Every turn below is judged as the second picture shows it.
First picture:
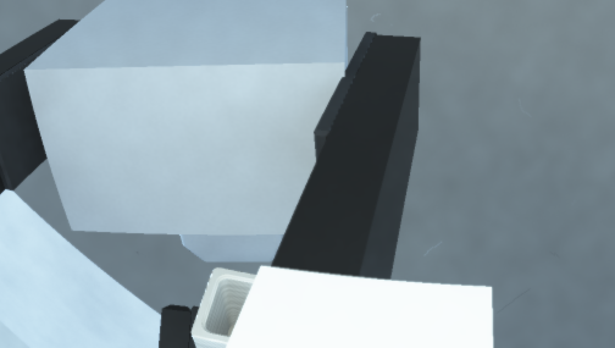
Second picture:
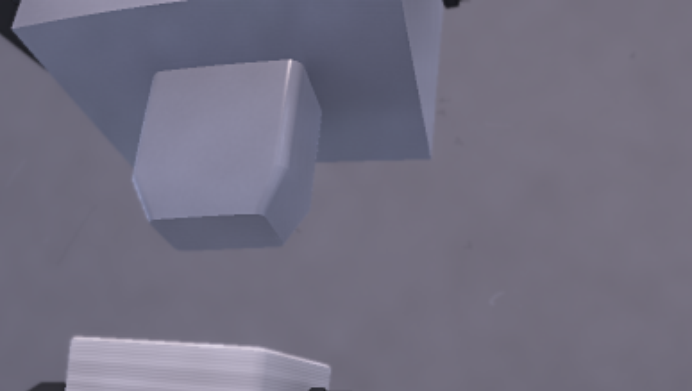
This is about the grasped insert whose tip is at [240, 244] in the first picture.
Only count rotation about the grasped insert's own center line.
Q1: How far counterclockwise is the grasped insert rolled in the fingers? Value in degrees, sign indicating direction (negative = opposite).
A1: -12
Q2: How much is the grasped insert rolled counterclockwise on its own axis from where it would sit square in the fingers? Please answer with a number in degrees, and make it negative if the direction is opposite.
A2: -12
